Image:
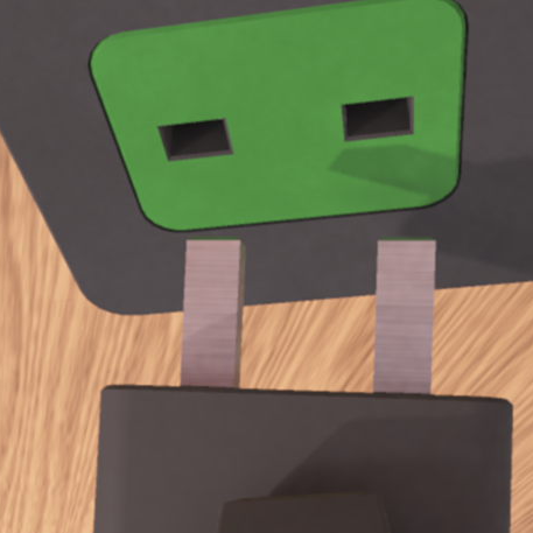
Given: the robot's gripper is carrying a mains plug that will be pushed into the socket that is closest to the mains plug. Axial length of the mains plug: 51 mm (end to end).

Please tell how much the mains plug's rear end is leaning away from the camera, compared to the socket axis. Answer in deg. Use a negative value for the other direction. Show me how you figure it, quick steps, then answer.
If it were straight, the mains plug would be seen about 51° from end-on
It's seen about 77° from end-on
Its rear end leans 77 - 51 = 26° farther from the camera, so its leading end points closer to the camera
So: 26
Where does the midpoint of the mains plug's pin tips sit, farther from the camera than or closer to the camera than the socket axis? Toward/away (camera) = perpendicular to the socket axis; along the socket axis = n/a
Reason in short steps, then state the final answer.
Leading end at [310, 240], socket at [285, 130]
Gap along the axis ≈ 14.0 mm
Pushed straight in, it lands at [306, 151]
Its miss has a component of 22.0 px farther from the camera
Scale that way ≈ 6.01 px/mm
Offset = 22.0 / 6.01 = 3.7 mm
So: farther
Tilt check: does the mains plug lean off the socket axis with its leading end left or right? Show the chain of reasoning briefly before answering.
Leading end at [310, 240]
20 mm back along its center line: [303, 412]
If it were straight, that would be at [315, 388]
The difference has a component of 12.3 px left
At about 9.16 px/mm, that's 12.3 / 9.16 = 1.3 mm
Its rear end leans asin(1.3 / 20) = 4° that way, so its leading end points right
So: right
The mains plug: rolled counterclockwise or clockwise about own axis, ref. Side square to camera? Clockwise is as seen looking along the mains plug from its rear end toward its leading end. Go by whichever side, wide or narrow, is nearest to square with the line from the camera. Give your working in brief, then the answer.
Across its leading end, its midline runs from [190, 239] to [435, 240]
Square to the camera, that would run from [188, 236] to [434, 243]
So it's rolled about 6° counterclockwise
So: counterclockwise
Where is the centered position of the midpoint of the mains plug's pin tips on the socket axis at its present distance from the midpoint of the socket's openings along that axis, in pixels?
[287, 220]
